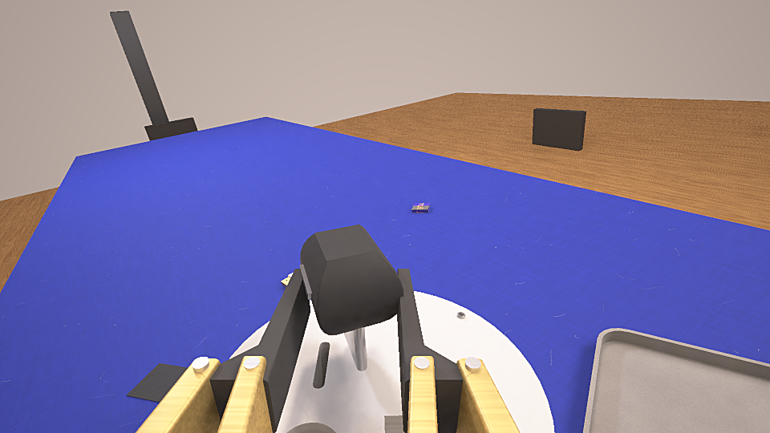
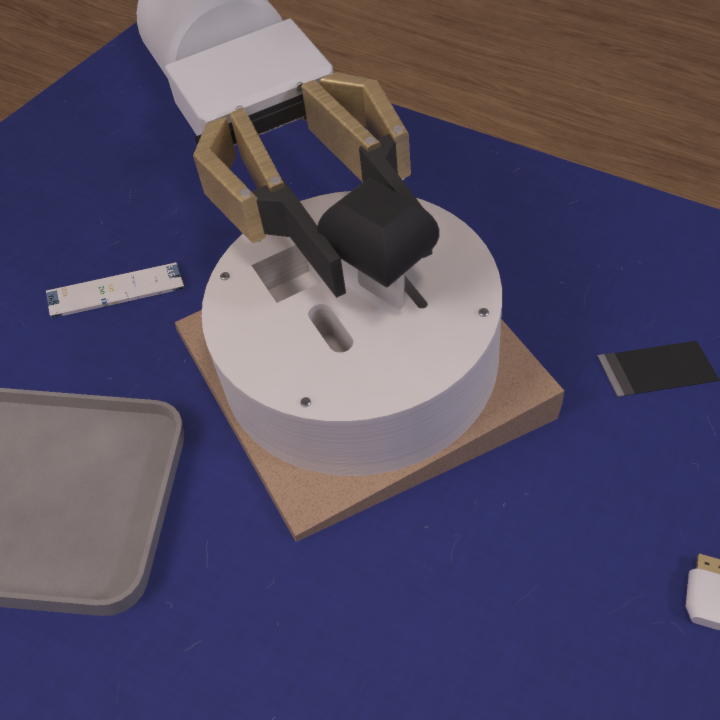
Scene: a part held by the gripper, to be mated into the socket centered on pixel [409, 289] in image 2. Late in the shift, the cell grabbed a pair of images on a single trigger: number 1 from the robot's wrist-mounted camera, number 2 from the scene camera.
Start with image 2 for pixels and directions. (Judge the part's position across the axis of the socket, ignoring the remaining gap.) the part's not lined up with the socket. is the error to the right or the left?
to the left
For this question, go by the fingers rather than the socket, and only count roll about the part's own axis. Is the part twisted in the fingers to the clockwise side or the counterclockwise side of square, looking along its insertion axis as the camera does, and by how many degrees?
the counterclockwise side, 20 degrees
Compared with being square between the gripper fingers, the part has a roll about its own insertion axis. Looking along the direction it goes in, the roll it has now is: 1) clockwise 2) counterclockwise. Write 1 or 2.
2
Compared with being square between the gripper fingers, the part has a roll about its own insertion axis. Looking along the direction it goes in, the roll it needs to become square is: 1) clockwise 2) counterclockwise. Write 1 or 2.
1
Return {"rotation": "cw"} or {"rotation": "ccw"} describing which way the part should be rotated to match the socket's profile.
{"rotation": "cw"}
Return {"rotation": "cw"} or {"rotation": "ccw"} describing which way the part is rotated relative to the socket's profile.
{"rotation": "ccw"}
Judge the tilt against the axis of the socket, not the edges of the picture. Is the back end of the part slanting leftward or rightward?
It slants rightward.
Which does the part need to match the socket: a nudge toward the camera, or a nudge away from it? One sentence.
It needs a nudge away from the camera.
